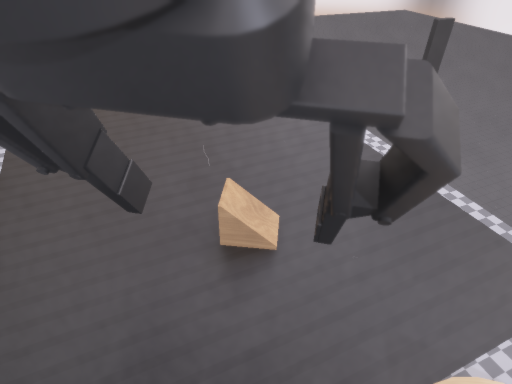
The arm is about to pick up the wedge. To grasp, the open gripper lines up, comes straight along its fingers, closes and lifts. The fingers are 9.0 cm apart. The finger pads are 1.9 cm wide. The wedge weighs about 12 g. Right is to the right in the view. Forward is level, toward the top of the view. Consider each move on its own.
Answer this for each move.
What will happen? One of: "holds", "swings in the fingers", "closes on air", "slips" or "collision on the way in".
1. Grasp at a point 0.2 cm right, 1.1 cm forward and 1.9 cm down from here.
closes on air
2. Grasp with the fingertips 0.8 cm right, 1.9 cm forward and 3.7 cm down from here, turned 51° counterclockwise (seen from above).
slips
